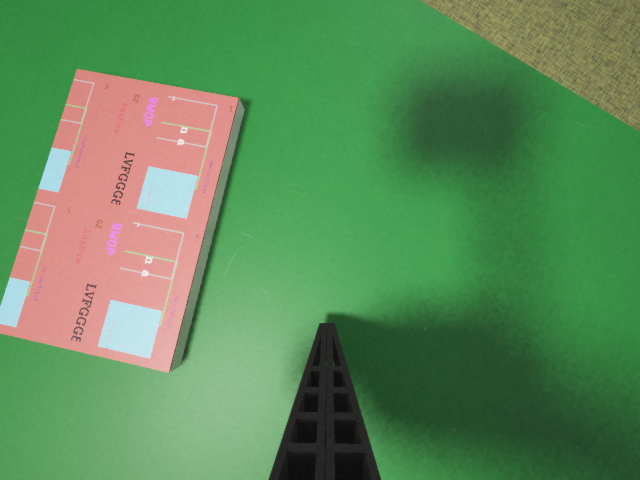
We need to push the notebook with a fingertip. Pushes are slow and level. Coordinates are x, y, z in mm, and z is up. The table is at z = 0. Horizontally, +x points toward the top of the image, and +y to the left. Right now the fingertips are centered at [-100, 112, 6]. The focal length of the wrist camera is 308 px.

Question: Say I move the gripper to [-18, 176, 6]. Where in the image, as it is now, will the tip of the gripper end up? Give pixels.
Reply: [196, 158]

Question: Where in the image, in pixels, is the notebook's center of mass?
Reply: [127, 213]

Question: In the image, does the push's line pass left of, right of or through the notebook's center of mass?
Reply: Right of it

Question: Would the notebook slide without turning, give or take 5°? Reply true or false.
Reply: false
